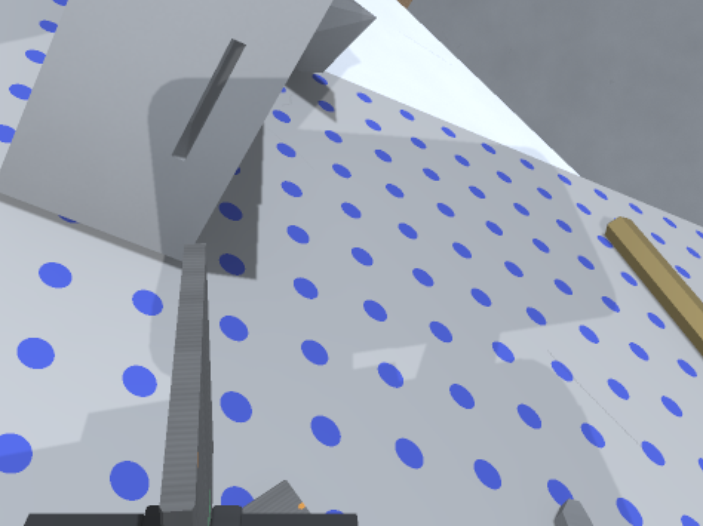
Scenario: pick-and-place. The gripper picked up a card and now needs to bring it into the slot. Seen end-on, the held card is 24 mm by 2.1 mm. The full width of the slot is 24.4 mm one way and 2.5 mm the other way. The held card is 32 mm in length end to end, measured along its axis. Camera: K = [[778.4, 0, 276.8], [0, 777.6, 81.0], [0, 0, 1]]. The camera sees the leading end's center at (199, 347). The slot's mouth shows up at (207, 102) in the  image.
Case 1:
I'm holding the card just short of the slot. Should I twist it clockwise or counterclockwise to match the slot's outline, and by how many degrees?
Clockwise, 26 degrees.
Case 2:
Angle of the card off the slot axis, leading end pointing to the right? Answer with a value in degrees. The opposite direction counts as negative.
-2
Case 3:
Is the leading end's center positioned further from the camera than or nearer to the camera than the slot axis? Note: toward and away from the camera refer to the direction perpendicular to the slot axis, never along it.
Nearer
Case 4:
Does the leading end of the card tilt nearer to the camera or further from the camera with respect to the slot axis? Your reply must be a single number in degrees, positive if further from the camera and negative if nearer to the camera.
+11
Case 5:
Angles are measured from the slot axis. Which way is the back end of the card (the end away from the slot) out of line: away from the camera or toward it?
Toward it
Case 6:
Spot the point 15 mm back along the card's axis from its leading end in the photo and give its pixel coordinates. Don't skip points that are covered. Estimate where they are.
(194, 457)
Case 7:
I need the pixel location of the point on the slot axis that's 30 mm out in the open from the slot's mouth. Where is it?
(188, 215)
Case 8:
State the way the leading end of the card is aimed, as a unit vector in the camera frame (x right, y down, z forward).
[-0.07, -0.29, 0.95]
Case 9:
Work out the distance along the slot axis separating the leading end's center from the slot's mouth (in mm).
53.1
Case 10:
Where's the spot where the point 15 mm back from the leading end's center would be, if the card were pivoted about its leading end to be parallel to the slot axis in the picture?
(183, 481)
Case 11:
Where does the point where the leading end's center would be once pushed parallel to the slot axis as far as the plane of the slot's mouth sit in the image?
(228, 98)
